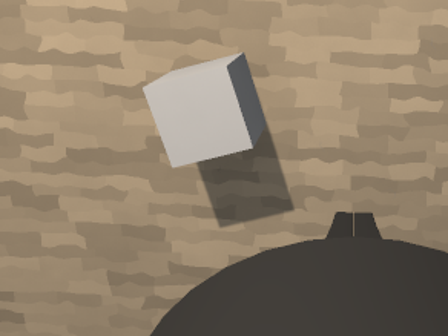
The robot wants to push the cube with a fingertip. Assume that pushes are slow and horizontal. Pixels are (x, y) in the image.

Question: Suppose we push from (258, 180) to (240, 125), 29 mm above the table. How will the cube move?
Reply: It slides, and turns counterclockwise by about 15° (seen from above).
